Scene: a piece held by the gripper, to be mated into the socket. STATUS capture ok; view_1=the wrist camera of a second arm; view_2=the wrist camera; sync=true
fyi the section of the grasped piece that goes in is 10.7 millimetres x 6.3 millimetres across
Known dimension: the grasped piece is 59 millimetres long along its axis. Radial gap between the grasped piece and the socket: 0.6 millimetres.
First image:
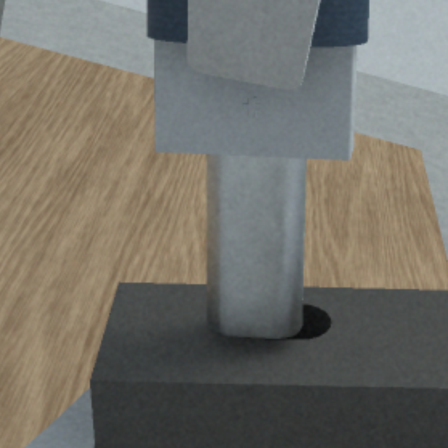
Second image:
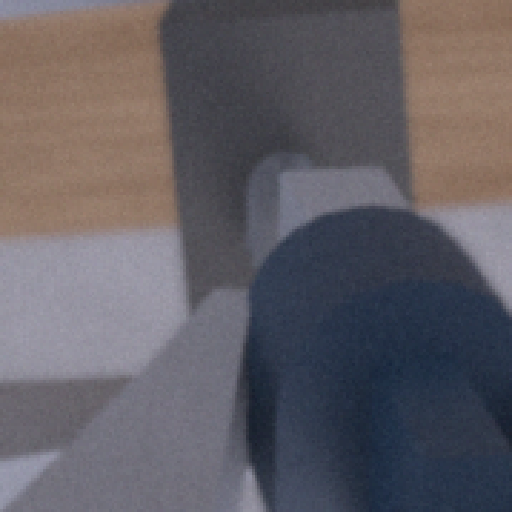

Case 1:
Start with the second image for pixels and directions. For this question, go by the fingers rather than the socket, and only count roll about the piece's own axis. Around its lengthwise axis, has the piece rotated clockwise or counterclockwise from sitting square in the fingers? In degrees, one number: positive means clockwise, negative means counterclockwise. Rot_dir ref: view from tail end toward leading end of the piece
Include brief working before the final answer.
Across its leading end, its midline runs from x=248, y=212 to x=319, y=209
Square in the fingers, that would run from x=248, y=212 to x=319, y=209
So it's rolled about 0°
=> 0
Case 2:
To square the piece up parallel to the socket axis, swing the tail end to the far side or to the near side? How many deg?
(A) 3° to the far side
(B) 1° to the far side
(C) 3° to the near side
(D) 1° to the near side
A
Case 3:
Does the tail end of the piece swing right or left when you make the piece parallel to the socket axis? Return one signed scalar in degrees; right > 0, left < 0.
-13
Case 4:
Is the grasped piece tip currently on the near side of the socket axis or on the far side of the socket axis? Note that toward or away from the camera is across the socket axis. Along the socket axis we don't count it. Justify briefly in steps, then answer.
The second image: leading end at x=283, y=211, socket at x=321, y=236
The first image: leading end at x=254, y=327, socket at x=279, y=320
Let g be the gap along the axis, d the offset away from the second image's camera, and s the offset to the right in the second image
s ≈ -3.4 mm
In the second image it looks -1.7 mm out along the axis: 0.37 g + 0.93 d + 0.03 s = -1.7
In the first image it looks -0.8 mm out along the axis: 0.83 g - 0.13 d + 0.54 s = -0.8
Solving: g = 0.9 mm, d = -2.1 mm
=> near side
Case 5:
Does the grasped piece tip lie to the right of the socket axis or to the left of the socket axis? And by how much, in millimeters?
left, 3.4 mm
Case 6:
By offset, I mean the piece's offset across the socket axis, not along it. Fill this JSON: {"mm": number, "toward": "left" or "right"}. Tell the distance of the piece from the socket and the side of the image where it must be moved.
{"mm": 3.4, "toward": "right"}
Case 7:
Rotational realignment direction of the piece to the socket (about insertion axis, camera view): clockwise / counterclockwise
counterclockwise
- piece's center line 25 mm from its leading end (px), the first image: x=257, y=102
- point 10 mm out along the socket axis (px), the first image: x=281, y=243
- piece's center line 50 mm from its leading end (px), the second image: x=427, y=492
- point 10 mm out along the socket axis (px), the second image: x=315, y=282
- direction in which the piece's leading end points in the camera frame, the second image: [-0.22, -0.20, 0.95]
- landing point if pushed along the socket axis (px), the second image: x=284, y=207
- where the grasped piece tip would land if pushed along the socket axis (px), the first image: x=254, y=334
